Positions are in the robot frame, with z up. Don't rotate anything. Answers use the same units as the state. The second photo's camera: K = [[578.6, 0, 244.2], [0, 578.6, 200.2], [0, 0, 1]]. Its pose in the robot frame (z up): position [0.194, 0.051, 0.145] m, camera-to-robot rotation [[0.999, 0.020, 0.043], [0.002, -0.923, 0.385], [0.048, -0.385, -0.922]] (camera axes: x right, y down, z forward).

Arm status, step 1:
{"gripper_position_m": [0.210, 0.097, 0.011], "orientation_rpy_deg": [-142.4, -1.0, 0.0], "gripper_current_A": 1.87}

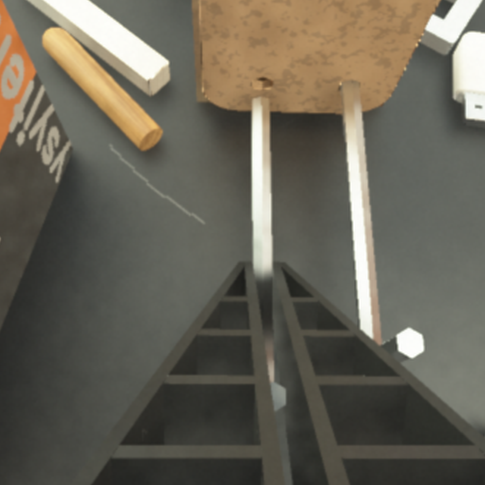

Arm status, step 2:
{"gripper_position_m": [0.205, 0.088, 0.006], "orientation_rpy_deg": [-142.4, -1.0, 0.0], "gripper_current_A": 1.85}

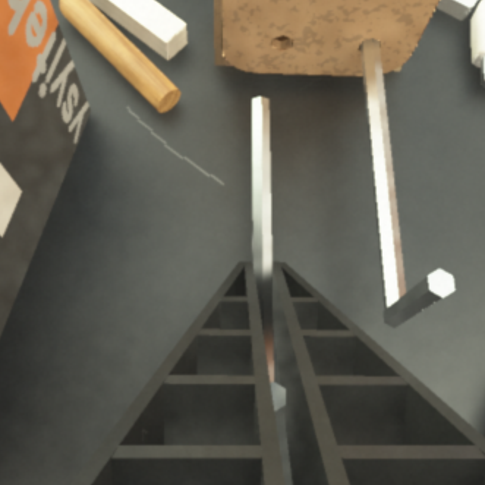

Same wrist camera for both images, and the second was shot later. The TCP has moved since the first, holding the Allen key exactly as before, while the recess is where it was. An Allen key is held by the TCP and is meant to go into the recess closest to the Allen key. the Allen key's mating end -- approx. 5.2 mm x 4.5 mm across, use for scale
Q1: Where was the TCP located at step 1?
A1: [0.210, 0.097, 0.011]

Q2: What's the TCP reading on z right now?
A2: 0.006 m
